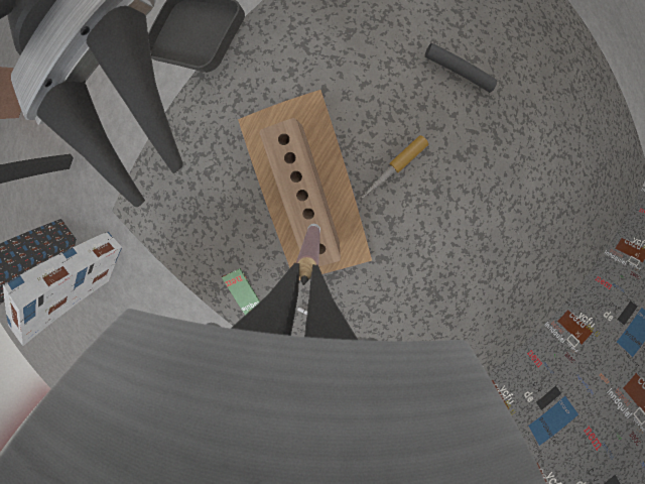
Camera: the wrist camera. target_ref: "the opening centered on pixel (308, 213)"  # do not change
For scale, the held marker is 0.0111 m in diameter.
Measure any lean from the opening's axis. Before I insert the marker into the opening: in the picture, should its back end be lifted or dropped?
Dropped

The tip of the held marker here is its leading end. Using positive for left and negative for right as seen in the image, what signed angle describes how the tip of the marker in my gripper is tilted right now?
2.2°

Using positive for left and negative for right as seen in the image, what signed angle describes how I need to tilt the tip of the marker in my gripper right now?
-2.2°

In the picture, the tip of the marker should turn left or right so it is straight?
right

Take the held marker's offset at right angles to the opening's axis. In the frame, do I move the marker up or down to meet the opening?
up

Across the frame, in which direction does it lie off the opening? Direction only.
right

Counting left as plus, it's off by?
-7 mm

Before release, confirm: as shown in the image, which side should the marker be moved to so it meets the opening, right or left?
Left
